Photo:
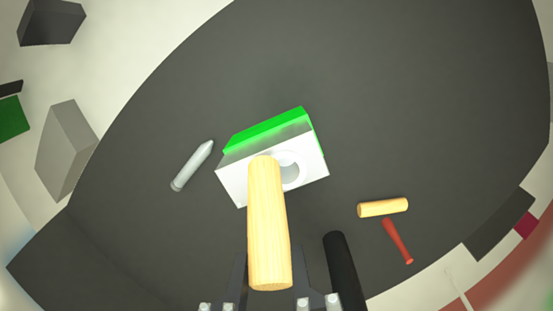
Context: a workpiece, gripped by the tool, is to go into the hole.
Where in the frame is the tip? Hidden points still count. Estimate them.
[263, 165]

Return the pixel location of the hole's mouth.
[285, 171]

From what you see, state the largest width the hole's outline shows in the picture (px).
30 px

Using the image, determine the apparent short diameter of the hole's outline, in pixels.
26 px

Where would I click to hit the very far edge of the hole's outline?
[284, 184]

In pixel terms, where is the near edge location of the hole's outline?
[285, 157]

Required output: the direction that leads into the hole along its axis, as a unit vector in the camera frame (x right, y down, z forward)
[0.01, -0.38, 0.93]

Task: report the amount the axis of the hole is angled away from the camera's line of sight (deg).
27 deg

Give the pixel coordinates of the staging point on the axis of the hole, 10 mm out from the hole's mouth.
[285, 176]

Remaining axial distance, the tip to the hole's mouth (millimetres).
15.6 mm

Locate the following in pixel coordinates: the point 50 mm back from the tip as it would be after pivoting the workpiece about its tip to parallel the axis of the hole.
[259, 195]

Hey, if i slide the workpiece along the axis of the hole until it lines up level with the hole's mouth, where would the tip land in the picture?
[264, 158]

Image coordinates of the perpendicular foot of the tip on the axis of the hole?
[285, 178]

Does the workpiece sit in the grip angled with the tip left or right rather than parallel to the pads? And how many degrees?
left, 1 deg

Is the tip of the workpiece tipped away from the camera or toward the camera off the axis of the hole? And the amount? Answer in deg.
toward, 20 deg

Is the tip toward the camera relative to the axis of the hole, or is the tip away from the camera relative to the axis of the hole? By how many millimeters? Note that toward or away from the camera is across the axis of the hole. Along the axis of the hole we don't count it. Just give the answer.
toward, 13.3 mm

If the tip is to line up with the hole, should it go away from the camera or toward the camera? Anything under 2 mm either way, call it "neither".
away

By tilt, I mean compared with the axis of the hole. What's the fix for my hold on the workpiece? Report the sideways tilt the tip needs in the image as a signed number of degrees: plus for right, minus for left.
6°
